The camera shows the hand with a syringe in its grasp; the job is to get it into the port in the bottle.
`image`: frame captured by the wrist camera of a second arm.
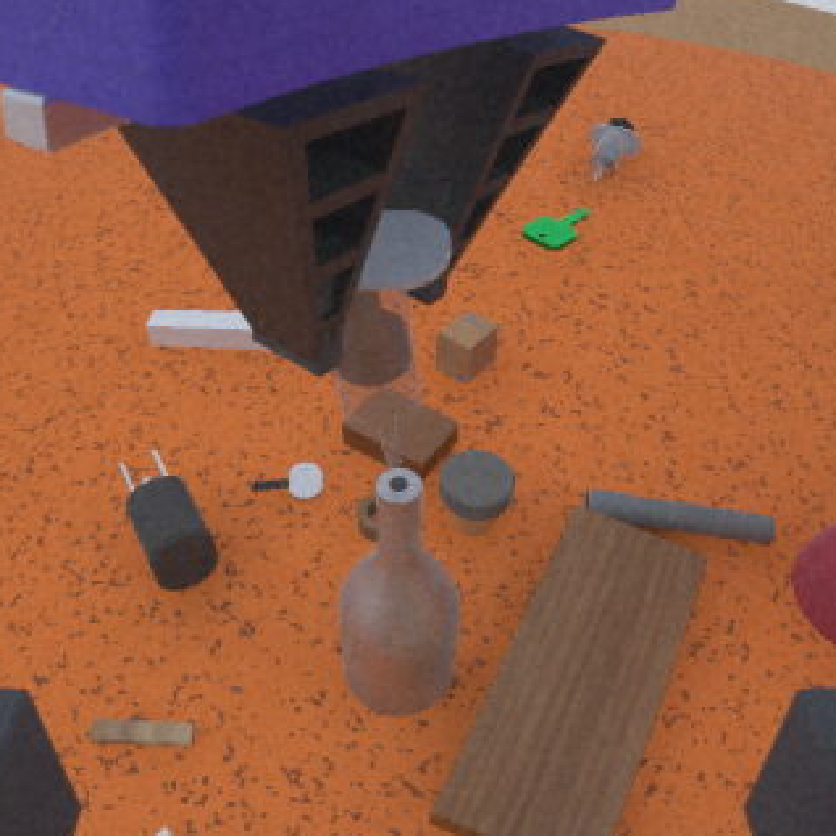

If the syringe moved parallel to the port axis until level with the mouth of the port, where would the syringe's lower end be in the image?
[394, 473]

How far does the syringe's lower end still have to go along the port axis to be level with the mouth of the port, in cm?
0.39 cm

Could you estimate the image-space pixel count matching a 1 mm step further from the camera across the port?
3.3

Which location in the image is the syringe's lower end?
[394, 461]

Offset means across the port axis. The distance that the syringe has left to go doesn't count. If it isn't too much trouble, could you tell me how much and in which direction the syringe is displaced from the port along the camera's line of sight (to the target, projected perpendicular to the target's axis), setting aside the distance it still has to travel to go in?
3.3 mm away from the camera

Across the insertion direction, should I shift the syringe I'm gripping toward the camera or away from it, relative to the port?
I should shift it toward the camera.

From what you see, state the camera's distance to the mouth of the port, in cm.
18.9 cm

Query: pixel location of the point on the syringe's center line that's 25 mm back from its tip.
[381, 397]

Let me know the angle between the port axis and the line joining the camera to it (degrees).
40

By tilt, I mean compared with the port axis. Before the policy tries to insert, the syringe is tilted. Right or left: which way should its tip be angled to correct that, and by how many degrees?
Left, 6 degrees

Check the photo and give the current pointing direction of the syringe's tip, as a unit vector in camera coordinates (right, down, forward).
[0.09, 0.35, 0.93]

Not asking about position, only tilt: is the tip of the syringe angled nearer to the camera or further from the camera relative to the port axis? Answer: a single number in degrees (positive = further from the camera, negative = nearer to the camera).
9

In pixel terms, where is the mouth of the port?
[399, 484]
